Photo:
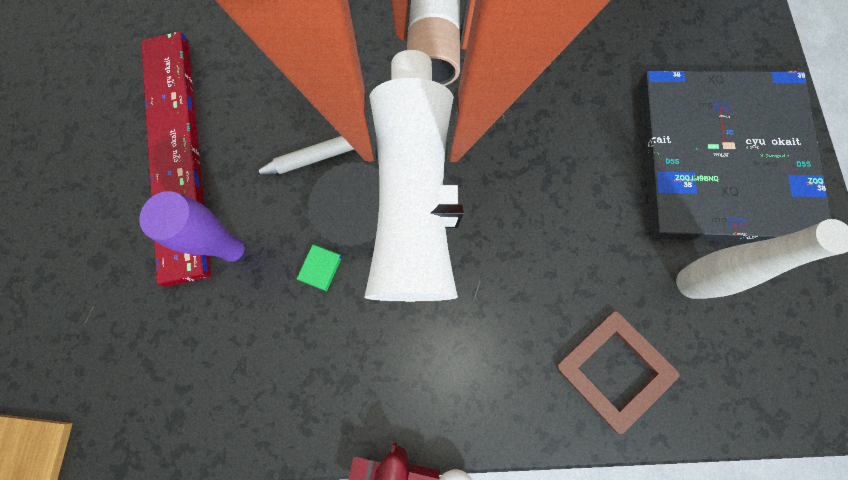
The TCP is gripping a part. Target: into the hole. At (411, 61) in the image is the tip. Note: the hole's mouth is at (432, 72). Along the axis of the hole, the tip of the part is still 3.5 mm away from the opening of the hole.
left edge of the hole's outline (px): (412, 72)
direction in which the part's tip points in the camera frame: [0.00, -0.98, 0.21]
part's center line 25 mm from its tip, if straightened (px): (409, 132)
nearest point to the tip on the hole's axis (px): (432, 81)
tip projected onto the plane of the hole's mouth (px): (411, 52)

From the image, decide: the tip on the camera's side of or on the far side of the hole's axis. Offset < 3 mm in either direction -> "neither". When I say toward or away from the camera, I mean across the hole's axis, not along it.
camera's side

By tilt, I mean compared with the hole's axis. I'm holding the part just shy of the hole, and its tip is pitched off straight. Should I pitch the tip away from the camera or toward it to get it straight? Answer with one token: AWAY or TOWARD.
AWAY

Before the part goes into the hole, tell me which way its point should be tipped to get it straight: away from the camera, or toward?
Away

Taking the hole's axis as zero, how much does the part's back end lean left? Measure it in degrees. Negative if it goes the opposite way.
-1.5
